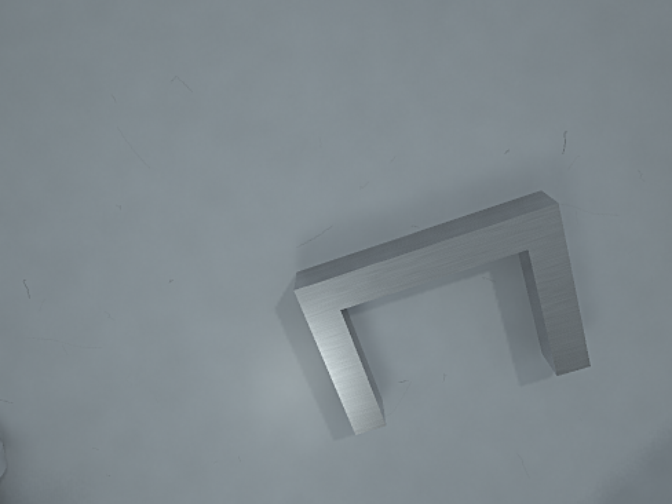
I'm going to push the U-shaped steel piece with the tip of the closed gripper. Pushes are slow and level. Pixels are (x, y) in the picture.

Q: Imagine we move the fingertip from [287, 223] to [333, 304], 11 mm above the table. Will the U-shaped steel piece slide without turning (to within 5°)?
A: No
